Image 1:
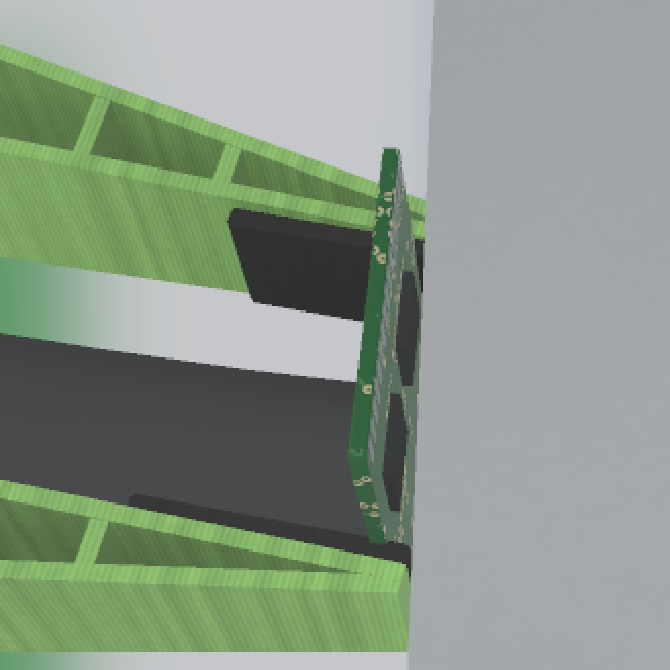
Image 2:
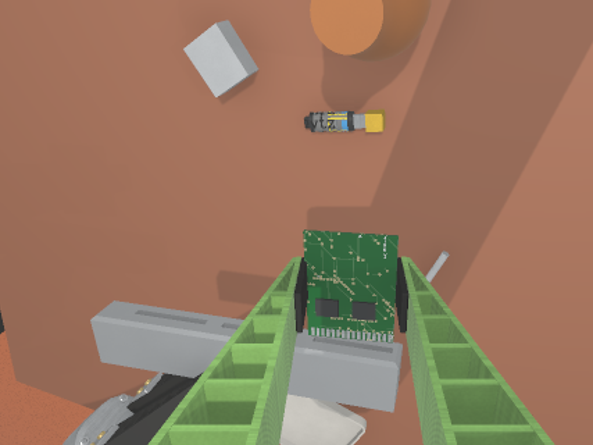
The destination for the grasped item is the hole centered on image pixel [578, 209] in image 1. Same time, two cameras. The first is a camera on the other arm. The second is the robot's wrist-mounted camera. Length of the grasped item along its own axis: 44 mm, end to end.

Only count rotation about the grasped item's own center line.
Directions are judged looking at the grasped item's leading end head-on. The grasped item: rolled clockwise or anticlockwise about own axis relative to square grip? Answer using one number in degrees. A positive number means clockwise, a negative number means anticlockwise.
-9

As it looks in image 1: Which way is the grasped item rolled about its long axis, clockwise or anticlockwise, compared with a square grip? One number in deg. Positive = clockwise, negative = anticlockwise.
-9

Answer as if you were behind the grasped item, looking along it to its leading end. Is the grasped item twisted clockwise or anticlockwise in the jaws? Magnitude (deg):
Clockwise, 9°
